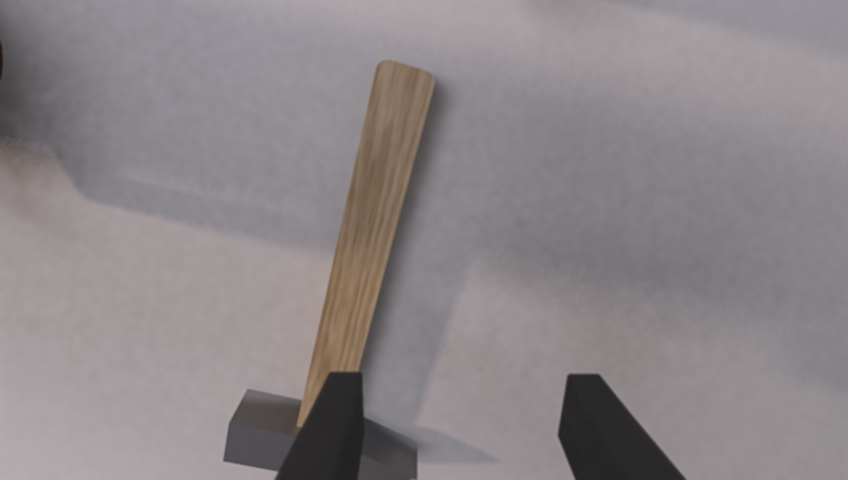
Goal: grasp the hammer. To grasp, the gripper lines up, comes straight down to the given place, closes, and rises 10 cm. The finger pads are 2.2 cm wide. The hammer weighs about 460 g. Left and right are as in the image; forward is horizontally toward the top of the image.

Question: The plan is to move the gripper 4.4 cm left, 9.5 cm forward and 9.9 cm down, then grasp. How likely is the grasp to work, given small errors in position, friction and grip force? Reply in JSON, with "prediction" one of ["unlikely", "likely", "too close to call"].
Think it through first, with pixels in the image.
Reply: Open fingertips: [273, 48] and [407, 51]
Their height above the table: 0.4 cm
Way in: a finger hits the hammer at [406, 78].
Answer: {"prediction": "unlikely"}

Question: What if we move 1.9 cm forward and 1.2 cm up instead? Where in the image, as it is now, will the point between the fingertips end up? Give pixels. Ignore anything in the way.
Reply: [470, 377]

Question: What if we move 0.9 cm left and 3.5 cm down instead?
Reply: [427, 336]
